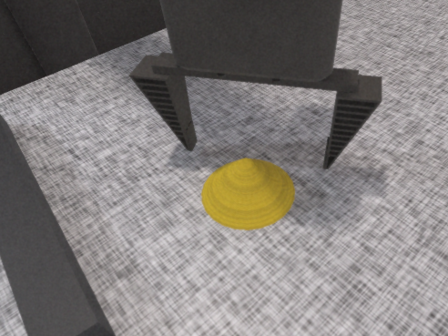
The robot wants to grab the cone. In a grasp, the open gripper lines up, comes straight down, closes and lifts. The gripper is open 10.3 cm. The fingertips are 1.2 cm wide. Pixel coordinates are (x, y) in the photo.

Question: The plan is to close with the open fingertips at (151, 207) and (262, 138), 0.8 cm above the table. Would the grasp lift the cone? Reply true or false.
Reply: false
